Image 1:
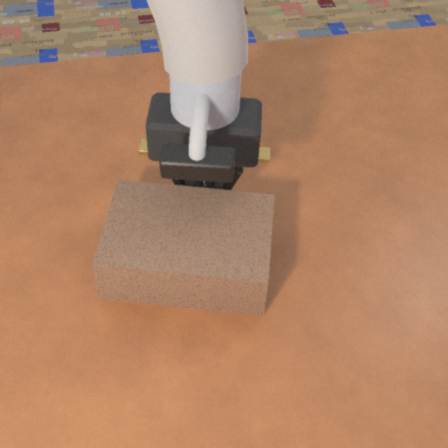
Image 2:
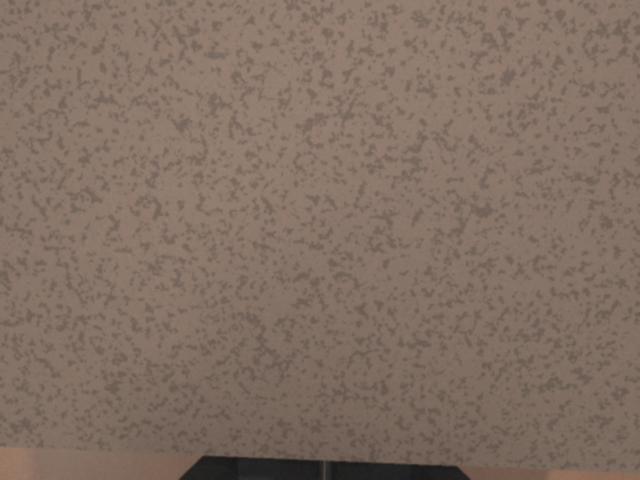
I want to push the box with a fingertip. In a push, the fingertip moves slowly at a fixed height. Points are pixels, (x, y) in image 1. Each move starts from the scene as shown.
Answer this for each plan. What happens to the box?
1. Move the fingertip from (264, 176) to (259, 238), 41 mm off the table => It slides, and turns clockwise by about 25° (seen from above).
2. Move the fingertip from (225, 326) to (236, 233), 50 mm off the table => It slides, and turns counterclockwise by about 30° (seen from above).
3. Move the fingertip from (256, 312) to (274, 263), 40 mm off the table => It slides, and turns counterclockwise by about 20° (seen from above).
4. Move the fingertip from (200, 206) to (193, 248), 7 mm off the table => It slides along with almost no turn.
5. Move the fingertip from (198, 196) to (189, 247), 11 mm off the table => It slides along with almost no turn.
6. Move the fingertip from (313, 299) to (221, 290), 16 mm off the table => It slides, and turns clockwise by about 20° (seen from above).
